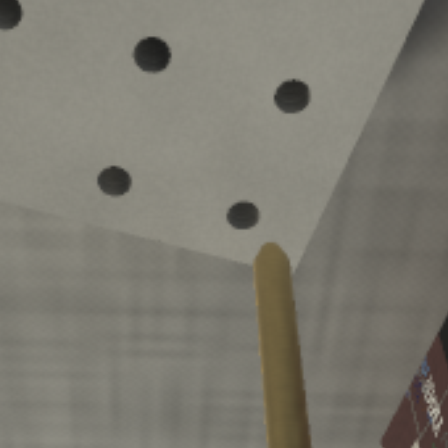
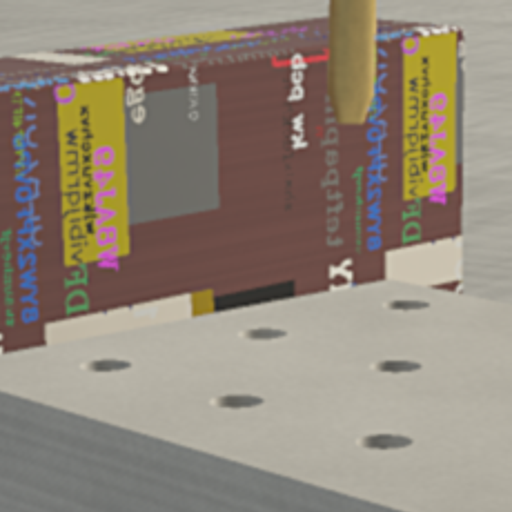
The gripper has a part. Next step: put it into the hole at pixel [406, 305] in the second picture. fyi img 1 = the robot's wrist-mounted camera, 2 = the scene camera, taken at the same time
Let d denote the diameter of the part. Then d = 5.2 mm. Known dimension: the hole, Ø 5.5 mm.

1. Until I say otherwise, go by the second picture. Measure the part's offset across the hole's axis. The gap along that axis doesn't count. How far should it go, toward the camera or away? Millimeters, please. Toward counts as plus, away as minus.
-6.1 mm
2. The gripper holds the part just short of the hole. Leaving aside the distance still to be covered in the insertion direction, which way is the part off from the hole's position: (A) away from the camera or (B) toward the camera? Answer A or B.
B
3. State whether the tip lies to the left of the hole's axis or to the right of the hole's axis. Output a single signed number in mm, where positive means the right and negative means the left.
-6.4
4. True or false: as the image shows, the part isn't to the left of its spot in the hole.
False
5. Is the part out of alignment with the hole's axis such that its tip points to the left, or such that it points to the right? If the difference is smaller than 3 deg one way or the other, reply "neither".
neither
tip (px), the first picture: [270, 250]
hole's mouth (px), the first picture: [243, 215]
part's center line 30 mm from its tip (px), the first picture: [285, 402]
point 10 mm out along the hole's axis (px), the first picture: [246, 251]
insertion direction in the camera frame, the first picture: [-0.01, -0.71, 0.71]
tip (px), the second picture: [349, 122]
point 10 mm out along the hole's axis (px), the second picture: [406, 219]
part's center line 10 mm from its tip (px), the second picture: [352, 29]
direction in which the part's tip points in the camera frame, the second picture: [-0.01, 0.94, 0.34]
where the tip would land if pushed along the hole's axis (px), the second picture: [350, 316]
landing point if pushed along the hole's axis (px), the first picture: [261, 170]
